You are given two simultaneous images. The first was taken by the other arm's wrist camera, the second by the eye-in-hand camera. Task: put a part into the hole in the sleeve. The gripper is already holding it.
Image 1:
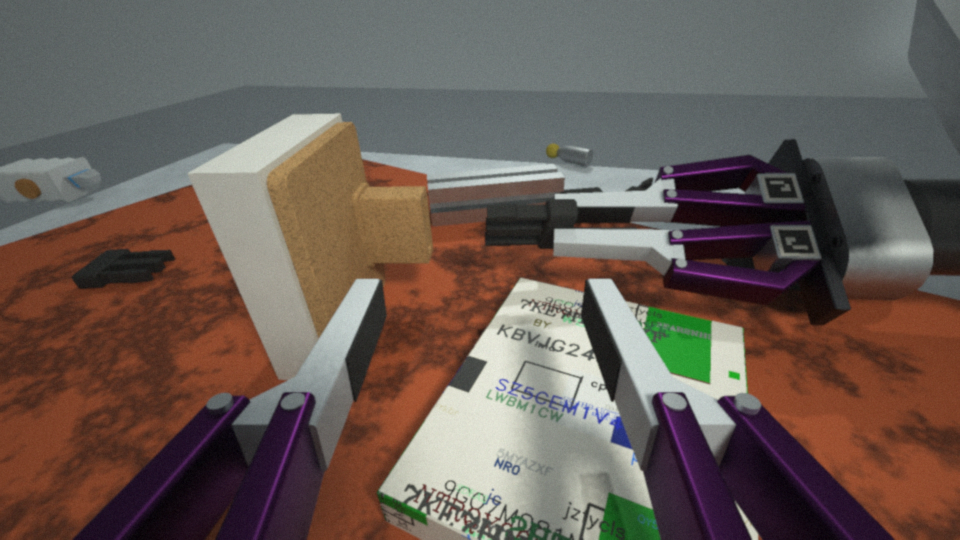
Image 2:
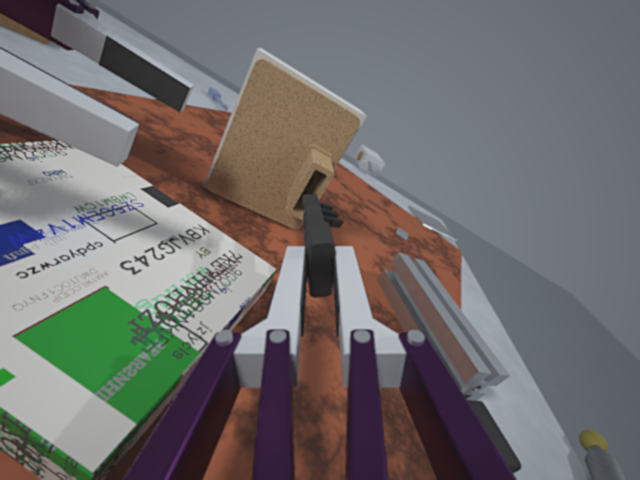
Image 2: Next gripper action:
Swing the part's back end 5° left and 7° to the near side, pivoting on its leading end. Turn it 30° clockwise, as seen from its back end. Then slide it straight in.
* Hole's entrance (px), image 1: (427, 225)
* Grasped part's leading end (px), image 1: (486, 226)
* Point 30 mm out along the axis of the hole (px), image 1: (485, 225)
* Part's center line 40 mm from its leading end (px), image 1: (562, 225)
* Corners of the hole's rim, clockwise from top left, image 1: (425, 194), (431, 247), (429, 255), (422, 201)
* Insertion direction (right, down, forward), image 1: [-1.00, -0.01, 0.08]
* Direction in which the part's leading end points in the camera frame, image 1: [-1.00, 0.02, -0.07]
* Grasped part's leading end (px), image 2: (310, 216)
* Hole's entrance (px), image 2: (309, 193)
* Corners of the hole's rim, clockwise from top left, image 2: (315, 168), (327, 175), (303, 215), (292, 210)
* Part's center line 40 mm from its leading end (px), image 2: (320, 266)
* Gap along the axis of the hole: 30 mm
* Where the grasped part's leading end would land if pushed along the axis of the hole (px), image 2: (309, 193)
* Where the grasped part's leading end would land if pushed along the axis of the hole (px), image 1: (427, 226)
